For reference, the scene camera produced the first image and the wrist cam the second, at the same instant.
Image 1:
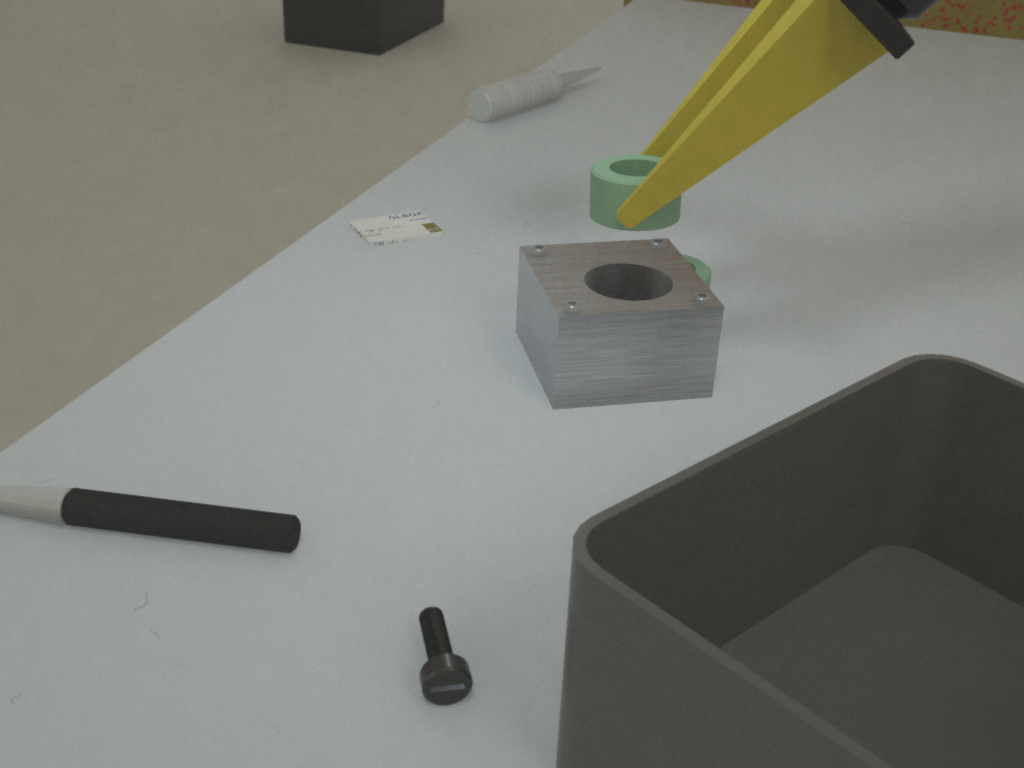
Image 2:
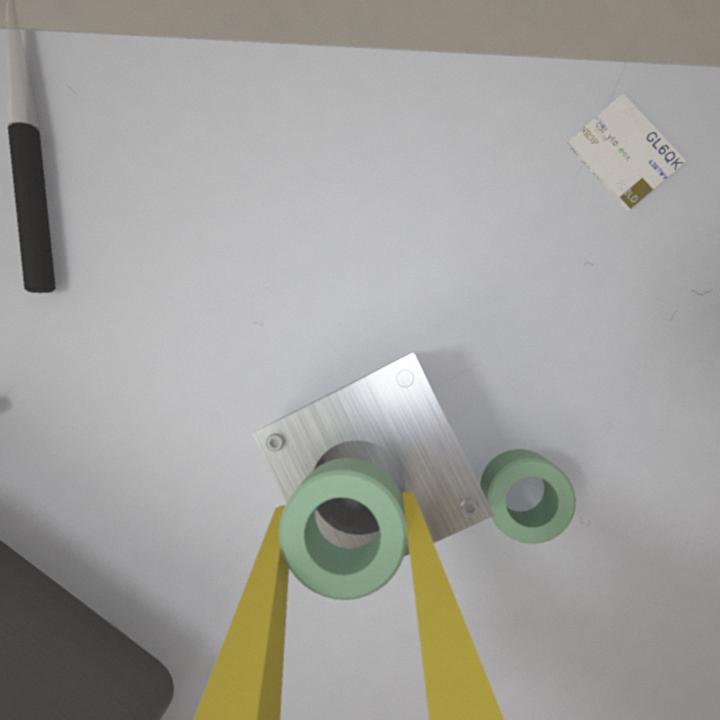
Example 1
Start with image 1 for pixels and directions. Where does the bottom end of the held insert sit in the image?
[634, 215]
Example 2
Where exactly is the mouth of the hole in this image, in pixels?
[628, 281]
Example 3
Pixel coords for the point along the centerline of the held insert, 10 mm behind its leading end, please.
[635, 184]
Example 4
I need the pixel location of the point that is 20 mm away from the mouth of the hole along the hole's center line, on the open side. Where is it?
[633, 223]
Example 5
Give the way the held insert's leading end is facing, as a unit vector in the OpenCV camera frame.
[0.00, 0.89, 0.46]
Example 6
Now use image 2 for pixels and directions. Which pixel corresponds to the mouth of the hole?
[357, 487]
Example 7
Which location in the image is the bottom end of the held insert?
[348, 514]
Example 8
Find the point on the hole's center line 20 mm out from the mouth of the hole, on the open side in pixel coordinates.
[350, 510]
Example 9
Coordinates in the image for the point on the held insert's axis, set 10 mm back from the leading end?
[344, 527]
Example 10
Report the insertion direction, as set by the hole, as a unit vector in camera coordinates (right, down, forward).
[0.09, -0.02, 1.00]
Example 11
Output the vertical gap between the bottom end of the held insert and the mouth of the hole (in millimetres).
22.8 mm
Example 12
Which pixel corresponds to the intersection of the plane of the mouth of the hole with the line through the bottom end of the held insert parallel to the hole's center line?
[357, 487]
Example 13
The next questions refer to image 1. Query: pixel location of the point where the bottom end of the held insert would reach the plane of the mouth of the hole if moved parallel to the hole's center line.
[628, 281]
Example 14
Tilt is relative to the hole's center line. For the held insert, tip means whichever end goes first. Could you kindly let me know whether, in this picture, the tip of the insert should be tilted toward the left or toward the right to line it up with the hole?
The tip should be tilted toward the left.
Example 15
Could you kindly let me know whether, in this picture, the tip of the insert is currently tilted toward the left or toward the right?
The tip is tilted toward the right.
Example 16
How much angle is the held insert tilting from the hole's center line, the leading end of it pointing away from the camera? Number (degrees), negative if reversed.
-1
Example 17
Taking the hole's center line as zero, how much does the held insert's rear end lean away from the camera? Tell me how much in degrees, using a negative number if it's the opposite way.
1
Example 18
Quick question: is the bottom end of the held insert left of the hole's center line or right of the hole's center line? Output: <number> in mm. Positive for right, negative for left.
0.0
